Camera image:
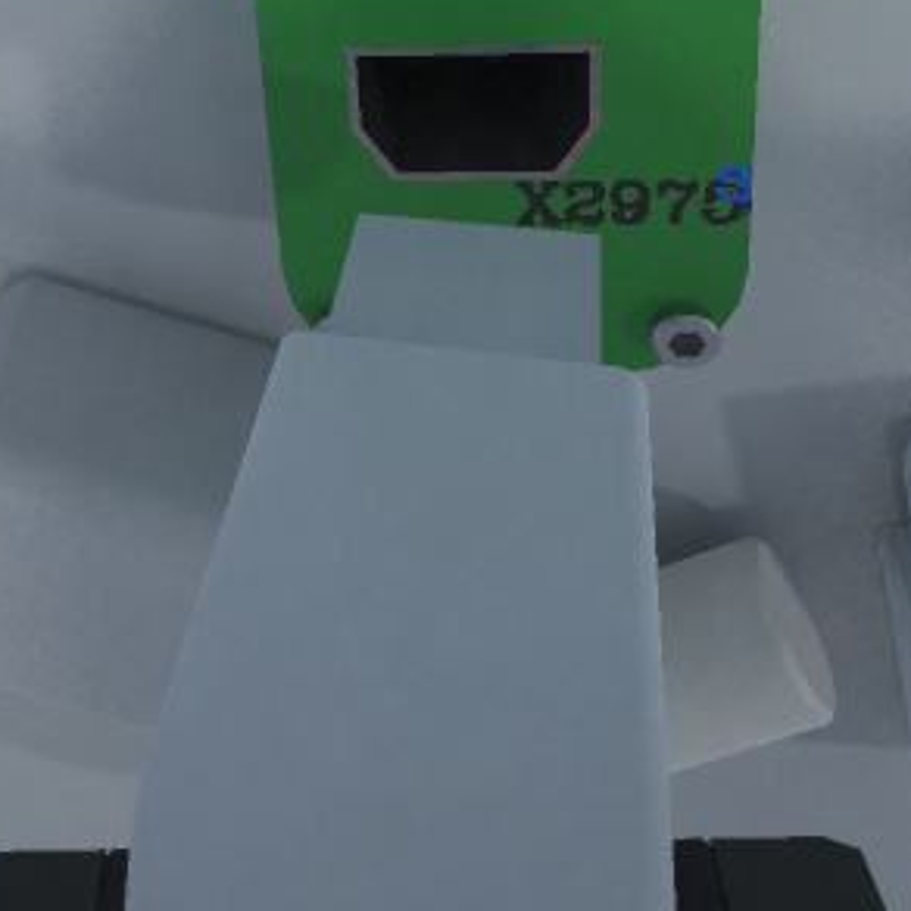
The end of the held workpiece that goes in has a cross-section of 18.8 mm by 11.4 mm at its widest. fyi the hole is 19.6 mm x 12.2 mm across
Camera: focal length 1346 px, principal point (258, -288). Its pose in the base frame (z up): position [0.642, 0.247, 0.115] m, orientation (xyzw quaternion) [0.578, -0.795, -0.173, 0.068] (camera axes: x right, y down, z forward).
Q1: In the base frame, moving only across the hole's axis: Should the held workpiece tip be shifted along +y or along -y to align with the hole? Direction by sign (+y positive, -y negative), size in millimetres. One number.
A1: -2.3
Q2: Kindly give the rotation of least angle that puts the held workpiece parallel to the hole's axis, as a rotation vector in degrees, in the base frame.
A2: [6, -9, 0]
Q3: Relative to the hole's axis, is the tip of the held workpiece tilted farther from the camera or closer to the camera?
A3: farther
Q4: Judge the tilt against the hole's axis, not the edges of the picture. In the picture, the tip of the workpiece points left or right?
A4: right
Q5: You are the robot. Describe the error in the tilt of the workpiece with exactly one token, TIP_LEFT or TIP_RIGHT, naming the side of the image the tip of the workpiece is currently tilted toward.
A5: TIP_RIGHT
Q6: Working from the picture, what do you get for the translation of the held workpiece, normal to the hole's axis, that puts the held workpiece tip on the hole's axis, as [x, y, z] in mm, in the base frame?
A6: [7.1, -2.3, 0.0]
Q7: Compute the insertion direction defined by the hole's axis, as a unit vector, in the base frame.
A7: [0.00, 0.00, -1.00]
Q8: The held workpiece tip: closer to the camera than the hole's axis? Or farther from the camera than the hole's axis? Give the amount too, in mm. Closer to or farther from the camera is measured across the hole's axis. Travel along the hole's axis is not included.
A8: 7.4 mm farther
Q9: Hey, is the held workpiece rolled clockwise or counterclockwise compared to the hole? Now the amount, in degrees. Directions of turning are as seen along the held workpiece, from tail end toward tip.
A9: 1 degree clockwise
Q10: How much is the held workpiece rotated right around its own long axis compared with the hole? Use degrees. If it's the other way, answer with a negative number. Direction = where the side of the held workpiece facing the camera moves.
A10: 1
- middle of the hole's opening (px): (473, 114)
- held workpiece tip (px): (478, 285)
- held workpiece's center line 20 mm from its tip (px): (454, 477)
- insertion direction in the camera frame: [0.09, -0.35, 0.93]
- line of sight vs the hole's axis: 37 degrees
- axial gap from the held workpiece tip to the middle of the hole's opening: 11.9 mm
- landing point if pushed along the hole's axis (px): (470, 183)
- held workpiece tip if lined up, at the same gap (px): (482, 210)
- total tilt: 11 degrees
